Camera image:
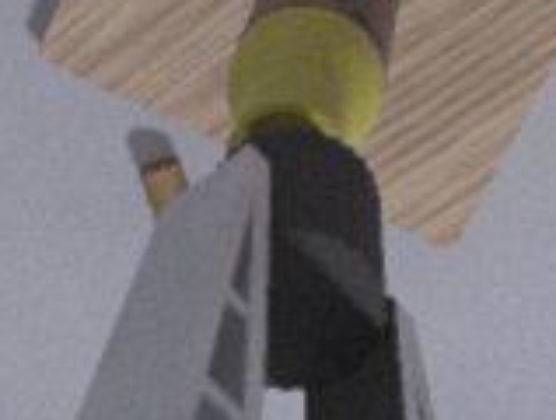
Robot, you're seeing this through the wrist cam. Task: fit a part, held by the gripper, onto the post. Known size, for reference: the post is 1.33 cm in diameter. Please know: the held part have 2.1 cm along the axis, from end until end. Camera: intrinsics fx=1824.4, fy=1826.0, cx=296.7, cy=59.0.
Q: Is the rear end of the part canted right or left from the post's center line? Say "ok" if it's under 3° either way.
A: right

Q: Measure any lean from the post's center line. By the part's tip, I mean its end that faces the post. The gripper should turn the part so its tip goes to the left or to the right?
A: So the tip goes to the right.

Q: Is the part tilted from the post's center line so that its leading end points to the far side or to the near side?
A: near side

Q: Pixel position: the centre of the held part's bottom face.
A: (293, 203)

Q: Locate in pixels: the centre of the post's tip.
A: (283, 155)

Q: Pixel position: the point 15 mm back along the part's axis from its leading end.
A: (292, 278)

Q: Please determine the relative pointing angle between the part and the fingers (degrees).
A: 0

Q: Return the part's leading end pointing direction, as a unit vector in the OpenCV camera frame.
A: [0.01, -0.42, 0.91]

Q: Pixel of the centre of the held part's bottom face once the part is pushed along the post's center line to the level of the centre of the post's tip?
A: (305, 160)

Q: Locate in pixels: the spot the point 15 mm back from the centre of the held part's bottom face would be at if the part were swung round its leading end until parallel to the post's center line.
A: (277, 262)

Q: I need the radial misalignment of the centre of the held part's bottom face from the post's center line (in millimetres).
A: 2.5

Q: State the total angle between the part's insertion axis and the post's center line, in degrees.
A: 9
